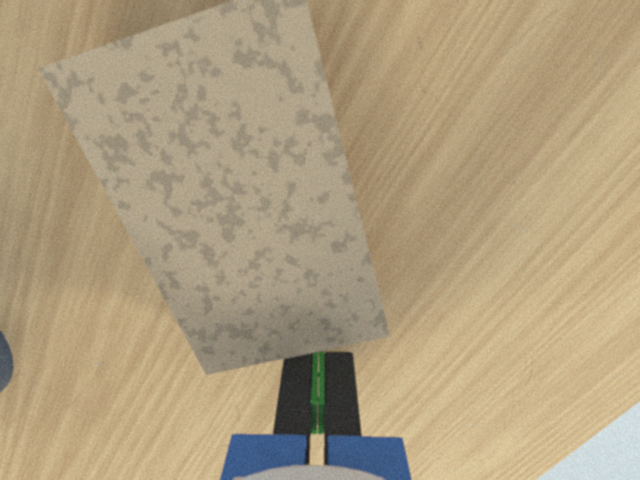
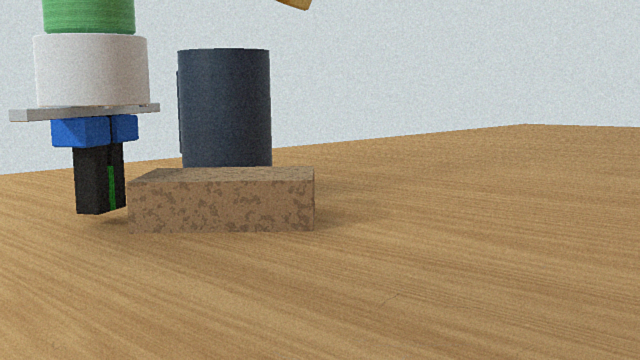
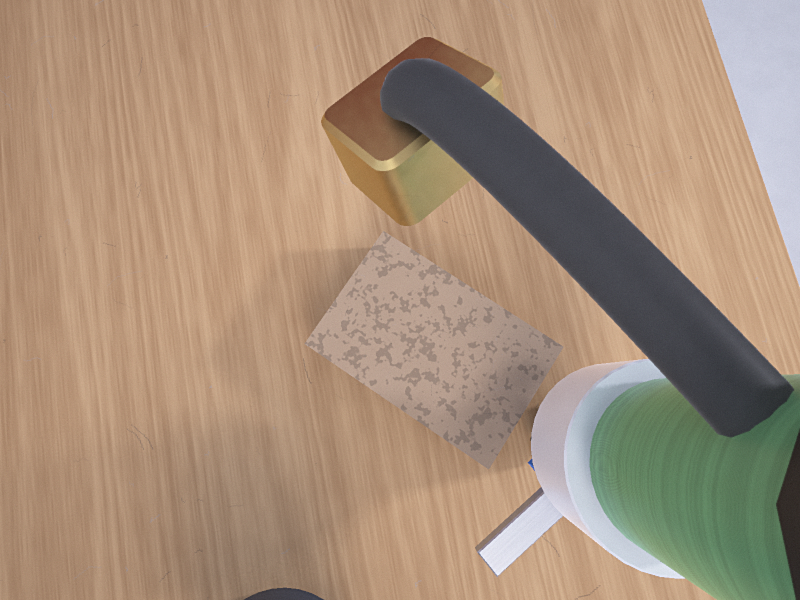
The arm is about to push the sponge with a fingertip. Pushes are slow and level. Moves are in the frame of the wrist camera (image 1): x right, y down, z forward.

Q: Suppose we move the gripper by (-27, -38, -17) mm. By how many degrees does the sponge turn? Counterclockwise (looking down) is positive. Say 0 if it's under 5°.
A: -19

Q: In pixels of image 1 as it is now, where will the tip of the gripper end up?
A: (239, 272)
